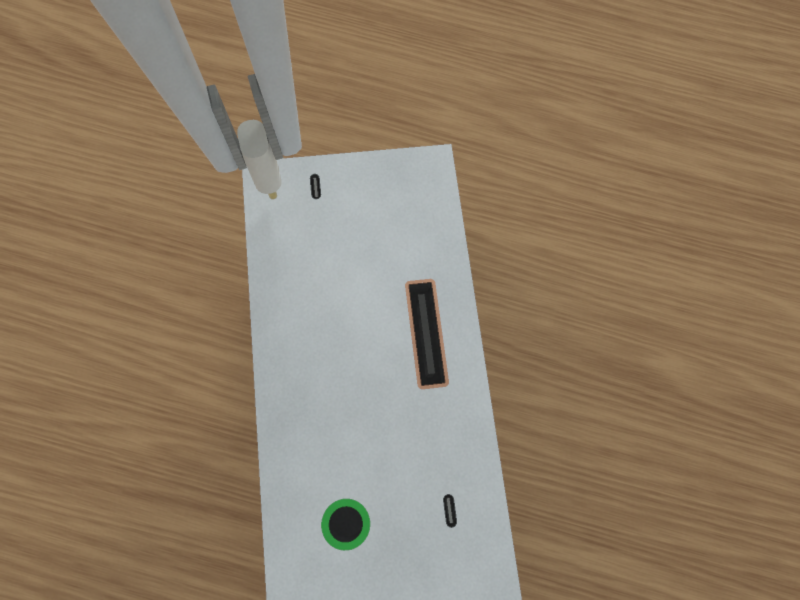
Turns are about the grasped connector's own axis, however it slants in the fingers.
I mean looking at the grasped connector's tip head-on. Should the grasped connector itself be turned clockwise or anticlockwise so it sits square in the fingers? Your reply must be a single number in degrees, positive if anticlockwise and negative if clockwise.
-3

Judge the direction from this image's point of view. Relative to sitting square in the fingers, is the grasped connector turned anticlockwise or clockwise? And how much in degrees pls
clockwise, 3°

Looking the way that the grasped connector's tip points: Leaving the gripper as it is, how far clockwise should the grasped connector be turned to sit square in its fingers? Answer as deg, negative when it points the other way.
-3
